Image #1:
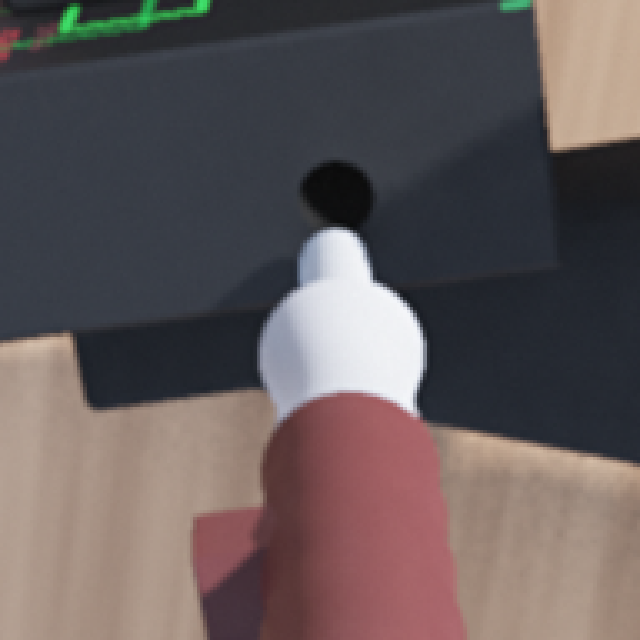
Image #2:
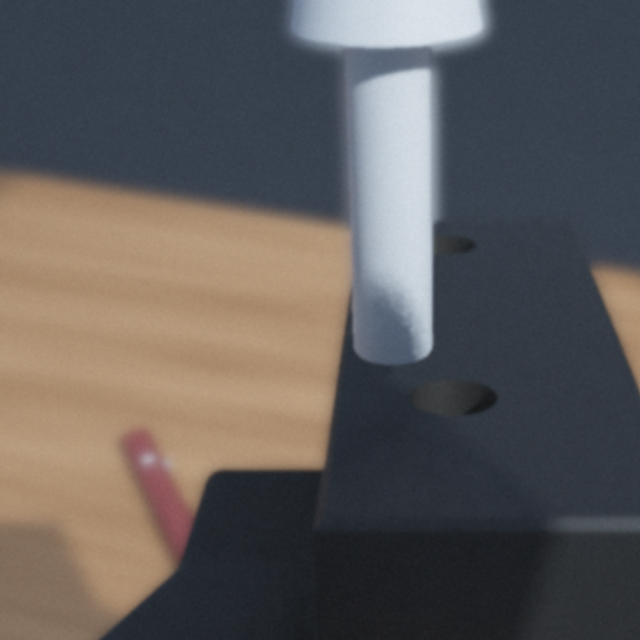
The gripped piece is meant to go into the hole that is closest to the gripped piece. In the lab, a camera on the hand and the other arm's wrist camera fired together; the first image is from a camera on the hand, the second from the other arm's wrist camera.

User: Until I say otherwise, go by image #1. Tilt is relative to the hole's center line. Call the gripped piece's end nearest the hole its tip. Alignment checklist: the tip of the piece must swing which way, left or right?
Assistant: right
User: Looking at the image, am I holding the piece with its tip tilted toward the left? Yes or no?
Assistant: Yes
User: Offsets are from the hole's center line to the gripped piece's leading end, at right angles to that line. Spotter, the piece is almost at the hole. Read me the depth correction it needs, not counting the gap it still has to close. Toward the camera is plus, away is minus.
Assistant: +2.9 mm
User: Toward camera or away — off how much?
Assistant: 2.9 mm away from the camera.
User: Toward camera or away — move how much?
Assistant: 2.9 mm toward the camera.
